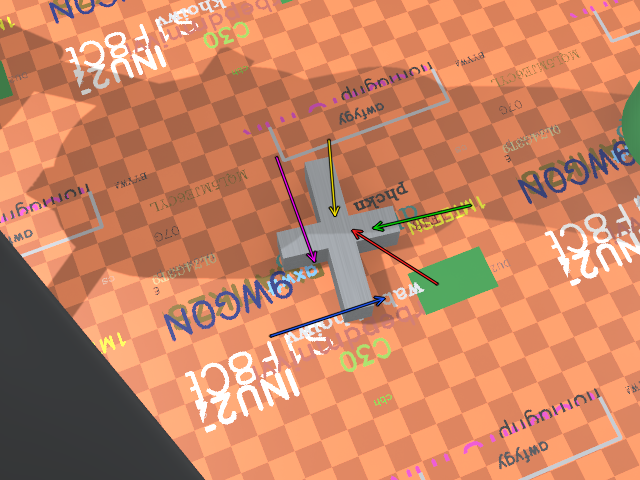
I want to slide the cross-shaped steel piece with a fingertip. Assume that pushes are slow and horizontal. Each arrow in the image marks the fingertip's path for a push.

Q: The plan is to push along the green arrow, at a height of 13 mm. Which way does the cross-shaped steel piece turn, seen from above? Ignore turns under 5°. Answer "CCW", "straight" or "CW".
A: straight
